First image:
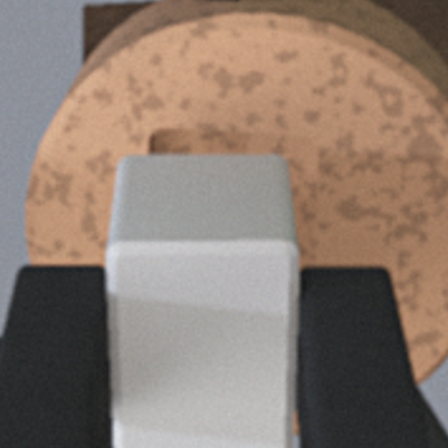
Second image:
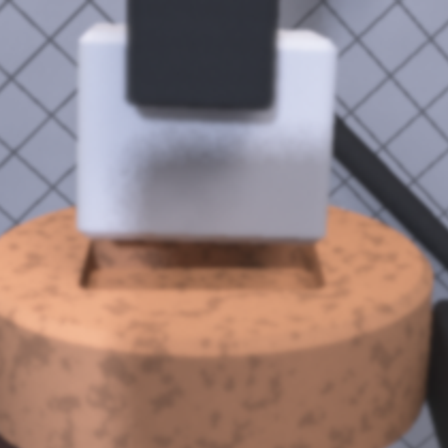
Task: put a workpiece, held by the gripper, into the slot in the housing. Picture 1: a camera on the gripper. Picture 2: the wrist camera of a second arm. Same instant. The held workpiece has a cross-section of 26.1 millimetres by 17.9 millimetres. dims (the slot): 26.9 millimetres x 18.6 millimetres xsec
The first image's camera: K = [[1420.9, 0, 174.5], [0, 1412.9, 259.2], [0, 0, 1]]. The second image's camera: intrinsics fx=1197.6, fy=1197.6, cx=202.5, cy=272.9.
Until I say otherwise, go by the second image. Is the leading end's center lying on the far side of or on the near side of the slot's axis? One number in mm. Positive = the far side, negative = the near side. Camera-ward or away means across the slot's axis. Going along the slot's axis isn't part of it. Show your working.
The second image: leading end at (199, 224), slot at (202, 261)
The first image: leading end at (203, 259), slot at (229, 243)
Let g be the gap along the axis, d the offset away from the second image's camera, and s the offset to the right in the second image
s ≈ -0.3 mm
In the second image it looks 4.1 mm out along the axis: 0.94 g + 0.33 d = 4.1
In the first image it looks -2.4 mm across the axis (right is positive): 0.99 d + 0.13 s = -2.4
Solving: g = 5.2 mm, d = -2.4 mm
So: -2.4
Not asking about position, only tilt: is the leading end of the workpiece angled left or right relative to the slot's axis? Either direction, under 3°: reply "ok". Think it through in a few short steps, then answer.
Leading end at (199, 224)
10 mm back along its center line: (202, 134)
If it were straight, that would be at (199, 136)
The difference has a component of 3.5 px right
At about 9.25 px/mm, that's 3.5 / 9.25 = 0.4 mm
Its tail end leans asin(0.4 / 10) = 2° that way, so its leading end points left
So: ok
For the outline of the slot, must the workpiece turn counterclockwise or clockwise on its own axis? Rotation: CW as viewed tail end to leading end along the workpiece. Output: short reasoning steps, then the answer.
Across its leading end, its midline runs from (89, 221) to (308, 228)
Matched to the slot, that would run from (89, 220) to (308, 228)
So it's rolled about 2° counterclockwise
So: clockwise
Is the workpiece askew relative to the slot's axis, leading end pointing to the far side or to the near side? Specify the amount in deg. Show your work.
Leading end at (199, 224)
10 mm back along its center line: (202, 134)
If it were straight, that would be at (199, 136)
The difference has a component of 2.1 px to the far side
At about 2.18 px/mm, that's 2.1 / 2.18 = 1.0 mm
Its tail end leans asin(1.0 / 10) = 6° that way, so its leading end points to the near side
So: 6° to the near side
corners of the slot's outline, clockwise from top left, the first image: (148, 126), (320, 136), (305, 352), (145, 340)
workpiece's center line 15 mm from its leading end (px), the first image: (203, 332)
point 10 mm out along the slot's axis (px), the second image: (202, 176)
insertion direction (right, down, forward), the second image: [0.00, 0.94, 0.34]
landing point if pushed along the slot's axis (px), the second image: (199, 268)
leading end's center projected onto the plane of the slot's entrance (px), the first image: (208, 239)
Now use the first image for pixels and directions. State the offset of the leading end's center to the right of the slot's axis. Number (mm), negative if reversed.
-2.4
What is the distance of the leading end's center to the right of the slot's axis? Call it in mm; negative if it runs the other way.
-2.4
